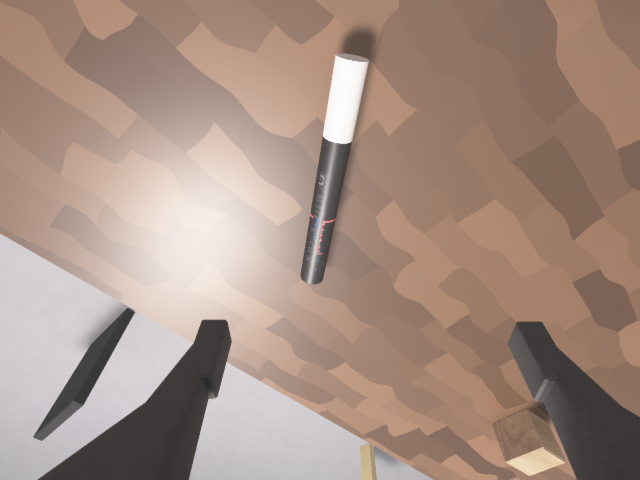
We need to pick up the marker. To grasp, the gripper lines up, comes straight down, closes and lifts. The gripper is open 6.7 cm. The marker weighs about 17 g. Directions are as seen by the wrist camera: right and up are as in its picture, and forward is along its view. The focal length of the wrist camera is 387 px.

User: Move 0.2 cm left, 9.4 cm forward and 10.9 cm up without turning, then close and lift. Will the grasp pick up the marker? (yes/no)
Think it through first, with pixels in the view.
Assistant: Open fingertips: (271, 60) and (409, 59)
Their height above the table: 0.7 cm
Way in: clear.
The fingers overlap it by 0.9 cm from their tips.
Width at the pads: 1.6 cm
Once gripped, the pads press on it head-on.
Weight: about 17 g
Center of mass: (328, 186), 6.9 cm horizontally from the middle of where it's gripped
The pads can hold that.
Answer: yes

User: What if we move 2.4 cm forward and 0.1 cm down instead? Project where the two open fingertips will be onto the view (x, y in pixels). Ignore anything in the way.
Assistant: (248, 315) and (470, 317)

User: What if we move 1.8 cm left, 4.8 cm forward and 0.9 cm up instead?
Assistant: (211, 275) and (395, 276)

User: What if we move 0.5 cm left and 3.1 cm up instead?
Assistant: (209, 203) and (488, 203)

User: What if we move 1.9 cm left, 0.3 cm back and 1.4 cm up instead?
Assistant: (144, 274) and (433, 275)

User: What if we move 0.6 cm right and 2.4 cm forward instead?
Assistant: (266, 312) and (490, 313)

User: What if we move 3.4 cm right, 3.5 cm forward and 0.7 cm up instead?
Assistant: (355, 283) and (560, 284)
